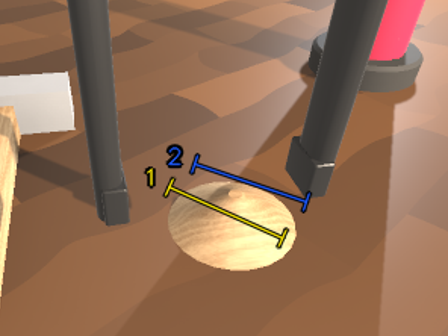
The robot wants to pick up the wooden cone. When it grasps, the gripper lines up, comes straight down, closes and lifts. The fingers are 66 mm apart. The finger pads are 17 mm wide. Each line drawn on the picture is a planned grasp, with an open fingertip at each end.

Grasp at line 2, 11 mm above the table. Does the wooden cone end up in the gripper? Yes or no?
No
